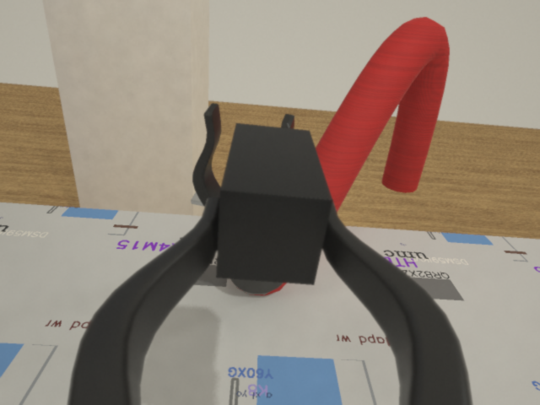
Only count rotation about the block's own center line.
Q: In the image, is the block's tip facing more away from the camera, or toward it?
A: Away
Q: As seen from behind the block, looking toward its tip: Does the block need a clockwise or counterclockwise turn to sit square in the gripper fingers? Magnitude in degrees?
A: 6° counterclockwise
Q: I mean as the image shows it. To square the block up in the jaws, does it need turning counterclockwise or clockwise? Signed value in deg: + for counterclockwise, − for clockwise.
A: 6
